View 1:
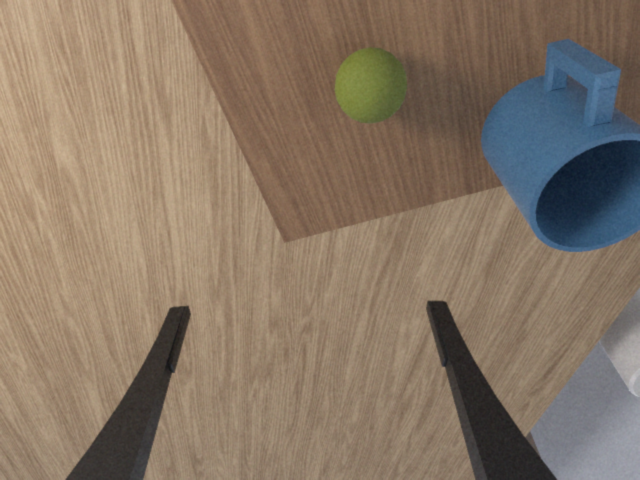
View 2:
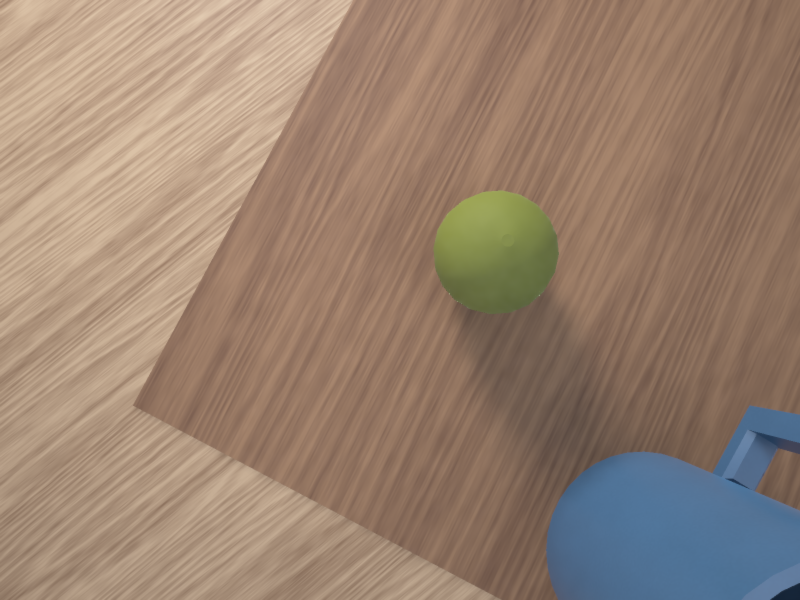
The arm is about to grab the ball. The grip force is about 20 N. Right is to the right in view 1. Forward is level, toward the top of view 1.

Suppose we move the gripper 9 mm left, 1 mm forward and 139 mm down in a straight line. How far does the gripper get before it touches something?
All the way
